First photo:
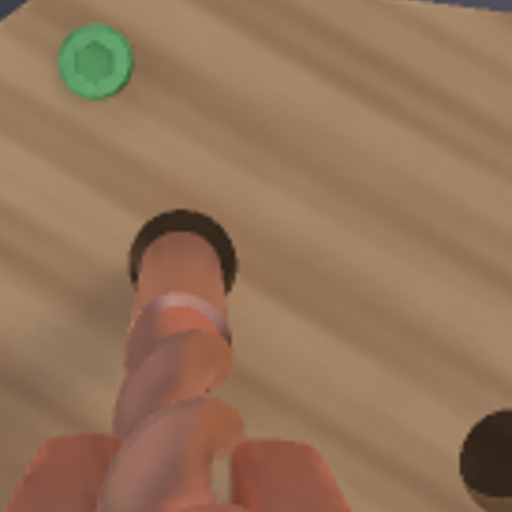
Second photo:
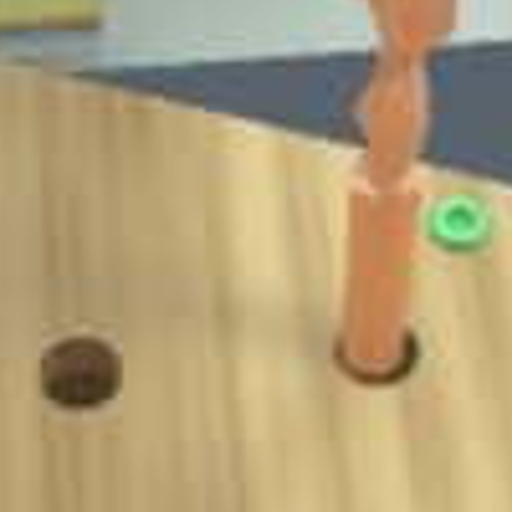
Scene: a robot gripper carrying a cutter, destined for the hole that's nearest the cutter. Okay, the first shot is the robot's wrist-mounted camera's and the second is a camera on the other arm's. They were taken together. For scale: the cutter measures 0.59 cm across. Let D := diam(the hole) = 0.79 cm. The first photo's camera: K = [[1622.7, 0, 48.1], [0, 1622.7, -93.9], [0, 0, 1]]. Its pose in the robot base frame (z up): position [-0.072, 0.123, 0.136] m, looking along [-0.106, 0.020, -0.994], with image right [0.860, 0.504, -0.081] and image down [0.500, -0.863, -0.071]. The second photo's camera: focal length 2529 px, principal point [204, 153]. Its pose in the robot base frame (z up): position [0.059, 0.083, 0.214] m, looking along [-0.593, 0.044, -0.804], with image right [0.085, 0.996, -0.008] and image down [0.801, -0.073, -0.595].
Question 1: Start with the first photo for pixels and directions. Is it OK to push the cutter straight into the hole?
Yes. It's lined up and straight, so slide it straight in.
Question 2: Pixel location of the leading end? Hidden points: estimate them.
[180, 270]
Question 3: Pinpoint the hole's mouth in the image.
[182, 264]
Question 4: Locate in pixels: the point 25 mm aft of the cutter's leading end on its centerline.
[179, 336]
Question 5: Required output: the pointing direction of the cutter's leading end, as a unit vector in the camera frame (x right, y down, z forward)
[0.08, 0.07, 0.99]
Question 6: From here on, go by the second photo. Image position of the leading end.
[371, 351]
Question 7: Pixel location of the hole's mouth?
[376, 350]
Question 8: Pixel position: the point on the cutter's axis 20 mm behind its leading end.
[382, 226]
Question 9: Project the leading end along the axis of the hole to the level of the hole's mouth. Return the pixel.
[371, 351]
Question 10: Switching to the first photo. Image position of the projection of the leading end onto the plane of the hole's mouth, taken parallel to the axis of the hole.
[180, 270]
